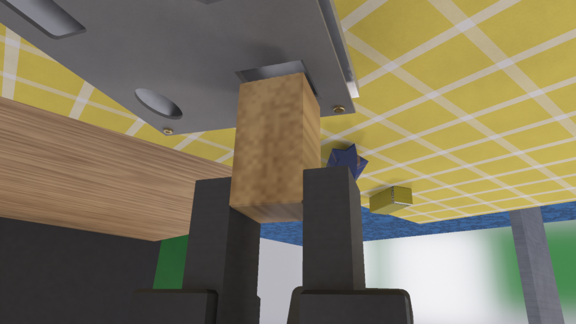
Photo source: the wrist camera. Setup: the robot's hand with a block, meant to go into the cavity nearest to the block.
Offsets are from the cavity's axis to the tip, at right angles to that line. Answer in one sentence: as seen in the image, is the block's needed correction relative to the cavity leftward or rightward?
Its needed correction is leftward.
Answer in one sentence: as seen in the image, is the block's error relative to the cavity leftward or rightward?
Its error is rightward.
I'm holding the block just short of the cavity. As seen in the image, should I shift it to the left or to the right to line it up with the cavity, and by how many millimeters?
To the left, 0.8 mm
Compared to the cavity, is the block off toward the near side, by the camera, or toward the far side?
Toward the near side, 5.4 mm.
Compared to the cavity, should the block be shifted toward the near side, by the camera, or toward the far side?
Toward the far side, 5.4 mm.
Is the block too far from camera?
No
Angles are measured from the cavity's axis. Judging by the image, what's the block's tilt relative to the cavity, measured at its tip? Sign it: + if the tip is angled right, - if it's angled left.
-2°
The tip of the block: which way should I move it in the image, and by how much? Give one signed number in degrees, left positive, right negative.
-2°
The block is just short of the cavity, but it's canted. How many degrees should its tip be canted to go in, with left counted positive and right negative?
-2°
